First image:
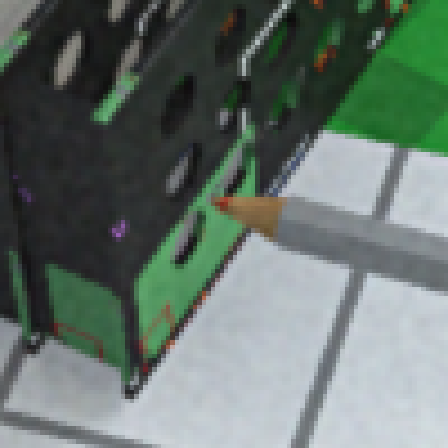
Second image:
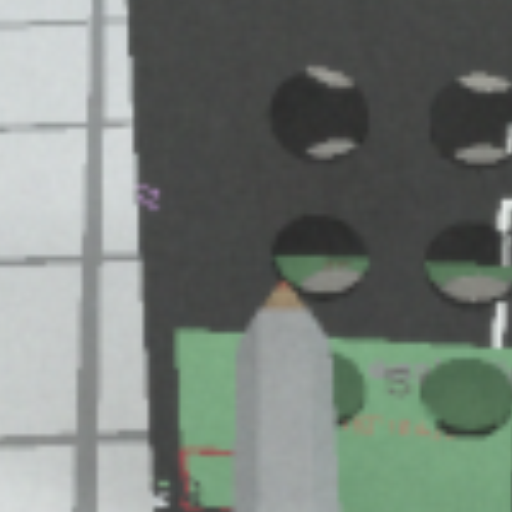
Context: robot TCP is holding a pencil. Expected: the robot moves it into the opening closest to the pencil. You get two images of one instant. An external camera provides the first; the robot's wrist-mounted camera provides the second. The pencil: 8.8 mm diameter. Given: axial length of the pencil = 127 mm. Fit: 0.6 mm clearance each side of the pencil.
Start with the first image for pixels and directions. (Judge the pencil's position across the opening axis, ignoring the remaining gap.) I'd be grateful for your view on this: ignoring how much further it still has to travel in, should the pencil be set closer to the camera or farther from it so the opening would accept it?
farther
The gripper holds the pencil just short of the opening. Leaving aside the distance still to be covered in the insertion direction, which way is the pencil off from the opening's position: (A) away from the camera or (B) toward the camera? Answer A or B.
B
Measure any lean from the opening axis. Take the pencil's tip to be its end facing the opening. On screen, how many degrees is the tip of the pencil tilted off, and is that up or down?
7°, down
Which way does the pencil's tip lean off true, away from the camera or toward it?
Toward
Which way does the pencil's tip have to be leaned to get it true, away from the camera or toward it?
Away
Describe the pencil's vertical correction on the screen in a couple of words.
Move it up
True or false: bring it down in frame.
False
